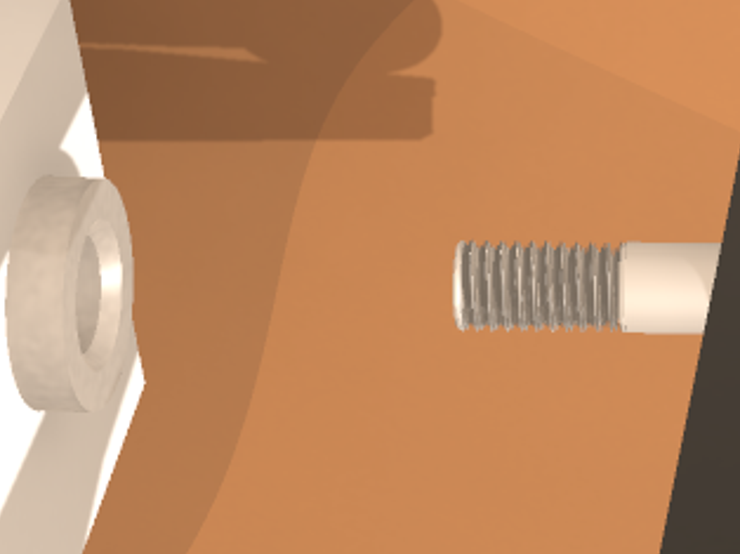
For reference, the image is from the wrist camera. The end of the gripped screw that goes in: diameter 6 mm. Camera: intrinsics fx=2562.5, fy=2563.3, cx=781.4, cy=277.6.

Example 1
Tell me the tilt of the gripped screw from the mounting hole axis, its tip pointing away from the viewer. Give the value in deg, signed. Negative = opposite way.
-2
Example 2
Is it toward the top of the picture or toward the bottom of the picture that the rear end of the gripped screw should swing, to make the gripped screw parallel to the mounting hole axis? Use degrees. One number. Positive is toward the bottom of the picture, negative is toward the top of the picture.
1
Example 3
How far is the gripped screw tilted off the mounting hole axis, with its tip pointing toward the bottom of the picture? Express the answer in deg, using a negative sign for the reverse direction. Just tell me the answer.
1
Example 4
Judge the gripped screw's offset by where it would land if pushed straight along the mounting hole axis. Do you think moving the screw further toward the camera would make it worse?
No
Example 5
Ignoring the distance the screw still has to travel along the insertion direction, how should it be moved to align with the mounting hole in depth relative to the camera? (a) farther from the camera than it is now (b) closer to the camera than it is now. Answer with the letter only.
b
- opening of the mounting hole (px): (99, 295)
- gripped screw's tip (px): (458, 285)
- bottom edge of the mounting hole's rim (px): (97, 355)
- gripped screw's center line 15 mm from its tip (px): (692, 288)
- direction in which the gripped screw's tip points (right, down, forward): [-1.00, -0.01, 0.00]
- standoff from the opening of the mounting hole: 21 mm
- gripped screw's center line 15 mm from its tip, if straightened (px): (691, 294)
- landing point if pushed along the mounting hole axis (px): (138, 273)
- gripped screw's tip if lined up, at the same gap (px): (436, 307)
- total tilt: 2°
